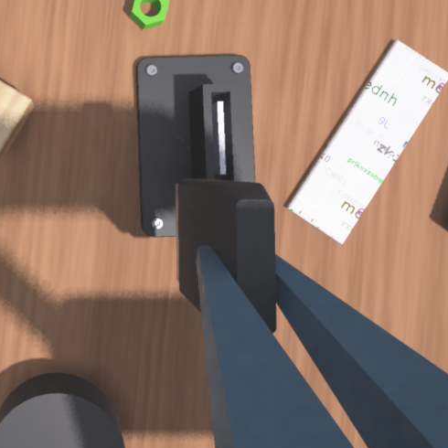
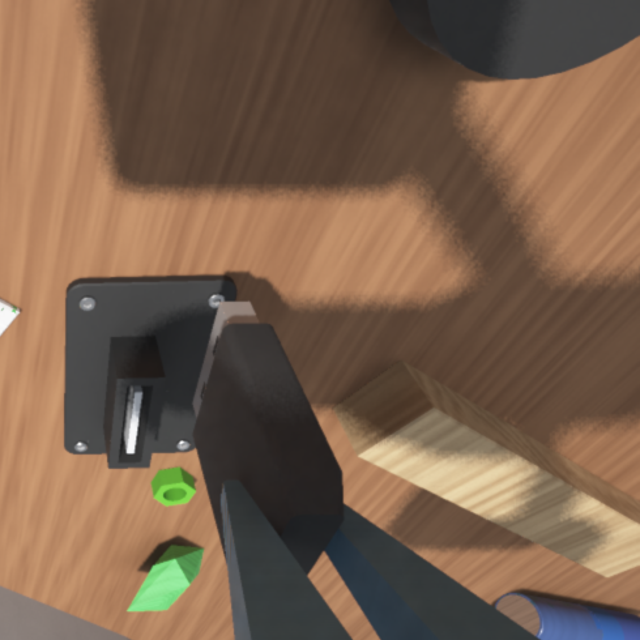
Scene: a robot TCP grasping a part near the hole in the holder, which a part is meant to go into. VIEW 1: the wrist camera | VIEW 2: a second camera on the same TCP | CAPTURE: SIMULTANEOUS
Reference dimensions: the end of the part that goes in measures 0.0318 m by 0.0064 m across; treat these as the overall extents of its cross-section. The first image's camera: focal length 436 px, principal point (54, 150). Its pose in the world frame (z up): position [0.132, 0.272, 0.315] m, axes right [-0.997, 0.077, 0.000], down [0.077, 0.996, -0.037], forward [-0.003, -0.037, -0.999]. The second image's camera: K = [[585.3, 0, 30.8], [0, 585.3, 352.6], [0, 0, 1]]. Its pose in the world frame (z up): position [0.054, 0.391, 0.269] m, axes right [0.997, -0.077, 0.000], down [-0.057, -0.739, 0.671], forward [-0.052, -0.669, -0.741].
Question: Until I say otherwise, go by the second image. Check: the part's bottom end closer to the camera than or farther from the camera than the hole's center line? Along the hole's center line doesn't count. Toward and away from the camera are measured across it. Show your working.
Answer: The second image: tip at (218, 355), hole at (134, 426)
The first image: tip at (185, 231), hole at (222, 137)
Let g be the gap along the axis, d the offset away from the second image's camera, and s the offset to the right in the second image
s ≈ 24.2 mm
In the second image it looks -13.3 mm out along the axis: 0.77 g + 0.64 d - 0.06 s = -13.3
In the first image it looks 28.6 mm across the axis (down is positive): -0.99 d + 0.15 s = 28.6
Solving: g = 5.6 mm, d = -25.2 mm
So: Closer

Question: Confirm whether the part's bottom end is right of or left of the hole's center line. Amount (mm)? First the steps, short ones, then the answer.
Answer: Tip at (218, 355), hole at (134, 426)
Gap along the axis ≈ 5.6 mm
Pushed straight in, it lands at (213, 339)
Its miss has a component of 96.6 px right
Scale that way ≈ 3.99 px/mm
Offset = 96.6 / 3.99 = 24.2 mm
So: Right, 24.2 mm

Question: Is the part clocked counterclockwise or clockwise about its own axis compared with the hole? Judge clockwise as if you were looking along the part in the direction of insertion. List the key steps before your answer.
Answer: Across its tip, its midline runs from (204, 355) to (232, 355)
Matched to the hole, that would run from (204, 356) to (232, 355)
So it's rolled about 2° clockwise
So: Clockwise
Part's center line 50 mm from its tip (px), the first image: (254, 265)
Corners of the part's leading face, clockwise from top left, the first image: (175, 183), (194, 183), (195, 279), (176, 279)
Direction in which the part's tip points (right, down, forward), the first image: [0.00, 0.04, 1.00]
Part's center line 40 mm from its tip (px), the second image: (271, 505)
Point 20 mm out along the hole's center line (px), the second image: (145, 488)
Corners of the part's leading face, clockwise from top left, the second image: (219, 300), (249, 300), (217, 402), (192, 402)
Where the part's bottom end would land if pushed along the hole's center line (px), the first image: (180, 229)
